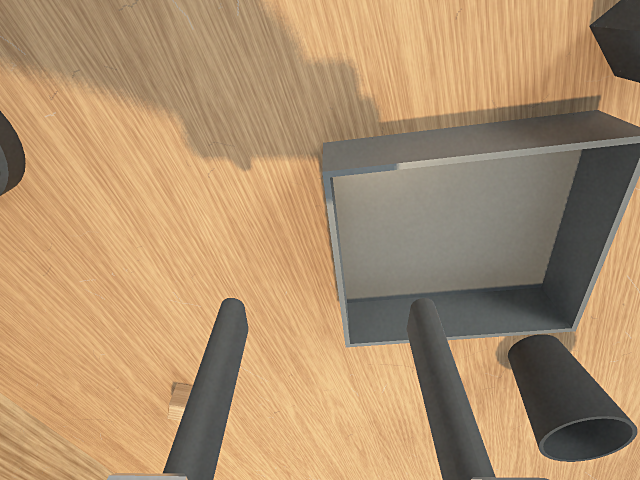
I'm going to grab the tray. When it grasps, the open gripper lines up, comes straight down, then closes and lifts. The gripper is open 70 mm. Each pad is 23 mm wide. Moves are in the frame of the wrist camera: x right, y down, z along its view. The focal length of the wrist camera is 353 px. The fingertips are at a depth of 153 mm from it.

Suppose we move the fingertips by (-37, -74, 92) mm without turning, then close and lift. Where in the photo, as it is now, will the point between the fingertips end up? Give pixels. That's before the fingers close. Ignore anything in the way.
(271, 182)

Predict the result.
A finger hits the tray on the way in.

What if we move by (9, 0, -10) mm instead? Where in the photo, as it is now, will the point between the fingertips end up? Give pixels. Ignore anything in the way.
(348, 322)

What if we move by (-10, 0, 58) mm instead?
(308, 296)
